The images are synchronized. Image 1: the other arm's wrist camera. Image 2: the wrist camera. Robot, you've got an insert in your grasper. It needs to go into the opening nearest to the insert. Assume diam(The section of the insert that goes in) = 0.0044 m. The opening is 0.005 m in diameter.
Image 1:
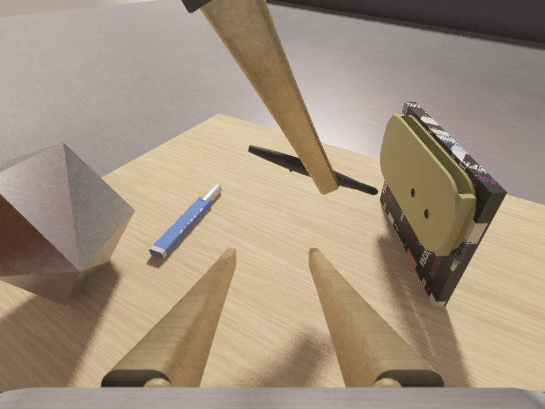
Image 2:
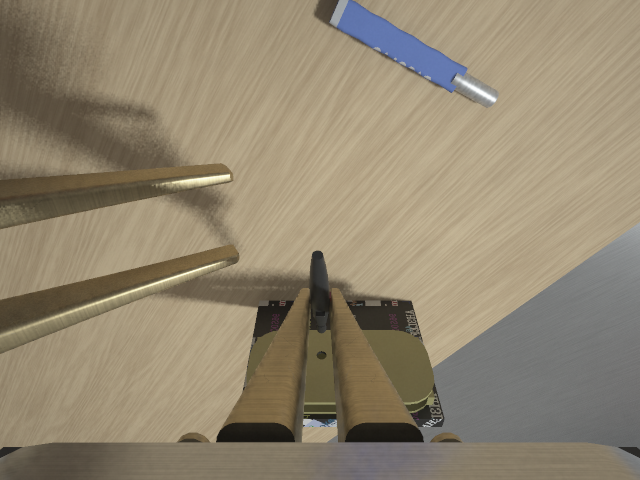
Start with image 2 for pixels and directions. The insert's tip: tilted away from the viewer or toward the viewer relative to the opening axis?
Away
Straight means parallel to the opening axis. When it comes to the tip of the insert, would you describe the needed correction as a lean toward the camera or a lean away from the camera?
Toward
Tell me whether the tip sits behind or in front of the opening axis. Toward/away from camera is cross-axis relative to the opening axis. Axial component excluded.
In front
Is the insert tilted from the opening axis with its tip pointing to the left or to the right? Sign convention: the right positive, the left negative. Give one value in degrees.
1
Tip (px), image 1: [376, 192]
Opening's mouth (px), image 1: [413, 192]
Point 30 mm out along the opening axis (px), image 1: [357, 194]
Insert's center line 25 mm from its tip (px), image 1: [336, 178]
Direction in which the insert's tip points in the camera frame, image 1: [0.91, 0.27, 0.31]
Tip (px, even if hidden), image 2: [321, 329]
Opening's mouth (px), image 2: [321, 355]
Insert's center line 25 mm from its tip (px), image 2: [320, 311]
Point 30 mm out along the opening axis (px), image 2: [321, 313]
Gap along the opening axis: 20 mm
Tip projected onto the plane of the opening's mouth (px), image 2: [321, 357]
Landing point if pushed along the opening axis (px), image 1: [413, 191]
